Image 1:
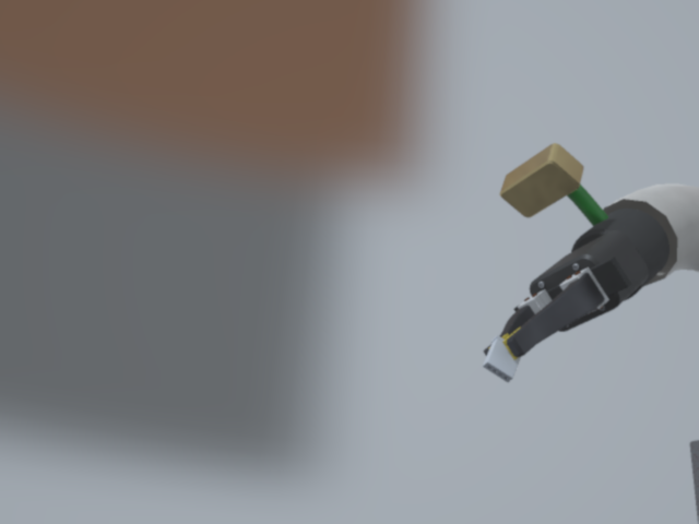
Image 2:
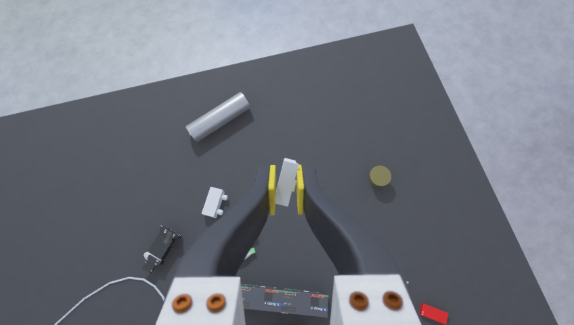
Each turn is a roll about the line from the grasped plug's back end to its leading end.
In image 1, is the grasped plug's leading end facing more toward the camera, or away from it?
toward

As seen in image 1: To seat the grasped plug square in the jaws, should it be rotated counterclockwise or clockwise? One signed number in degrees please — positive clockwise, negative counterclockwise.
14.7
